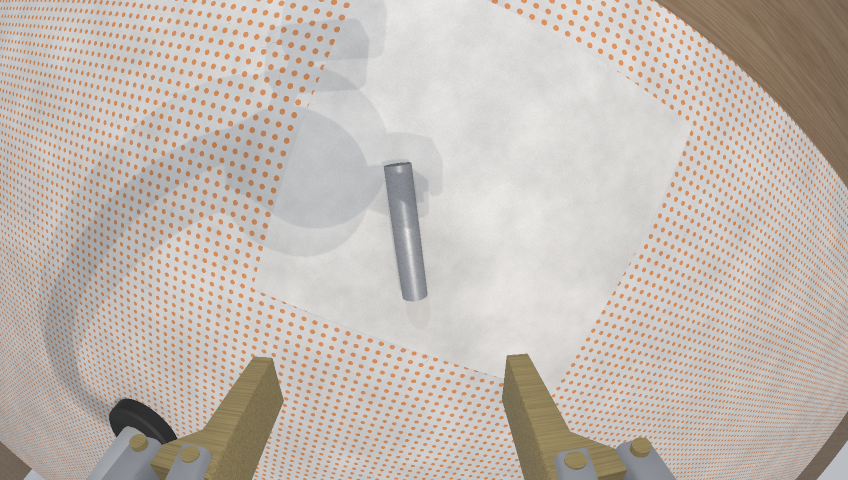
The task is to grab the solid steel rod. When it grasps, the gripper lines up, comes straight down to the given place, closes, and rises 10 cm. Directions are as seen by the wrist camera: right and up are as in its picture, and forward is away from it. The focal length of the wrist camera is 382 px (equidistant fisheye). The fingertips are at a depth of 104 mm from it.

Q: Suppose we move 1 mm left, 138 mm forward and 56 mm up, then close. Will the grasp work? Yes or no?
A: Yes

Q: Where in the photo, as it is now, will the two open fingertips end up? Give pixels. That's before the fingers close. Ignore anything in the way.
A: (354, 217) and (458, 214)

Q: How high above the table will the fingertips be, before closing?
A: 7 mm
